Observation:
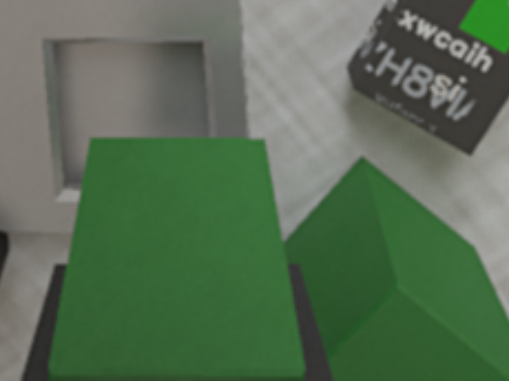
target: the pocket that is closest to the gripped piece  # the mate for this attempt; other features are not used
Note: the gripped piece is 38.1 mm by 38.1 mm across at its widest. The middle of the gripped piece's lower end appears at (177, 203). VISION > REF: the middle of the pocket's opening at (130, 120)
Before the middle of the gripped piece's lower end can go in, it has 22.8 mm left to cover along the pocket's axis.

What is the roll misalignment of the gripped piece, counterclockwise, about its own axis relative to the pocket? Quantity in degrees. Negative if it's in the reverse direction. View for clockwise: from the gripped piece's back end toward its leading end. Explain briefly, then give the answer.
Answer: Across its leading end, its midline runs from (96, 203) to (258, 203)
Matched to the pocket, that would run from (97, 208) to (258, 198)
So it's rolled about 5° clockwise
Answer: -5

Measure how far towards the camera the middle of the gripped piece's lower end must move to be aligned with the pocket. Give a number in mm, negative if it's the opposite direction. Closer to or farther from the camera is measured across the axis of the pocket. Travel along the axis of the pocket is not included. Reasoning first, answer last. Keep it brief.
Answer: Leading end at (177, 203), pocket at (130, 120)
Gap along the axis ≈ 22.8 mm
Pushed straight in, it lands at (189, 149)
Its miss has a component of 6.1 px farther from the camera
Scale that way ≈ 3.58 px/mm
Offset = 6.1 / 3.58 = 1.7 mm
Answer: 1.7

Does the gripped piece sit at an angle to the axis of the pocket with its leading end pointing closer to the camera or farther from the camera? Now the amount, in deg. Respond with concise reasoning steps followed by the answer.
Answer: Leading end at (177, 203)
30 mm back along its center line: (177, 342)
If it were straight, that would be at (155, 307)
The difference has a component of 28.9 px farther from the camera
At about 5.04 px/mm, that's 28.9 / 5.04 = 5.7 mm
Its back end leans asin(5.7 / 30) = 11° that way, so its leading end points closer to the camera
Answer: closer, 11°

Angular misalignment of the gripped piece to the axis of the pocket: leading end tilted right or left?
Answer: left
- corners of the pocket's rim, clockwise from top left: (49, 46), (202, 43), (212, 197), (61, 194)
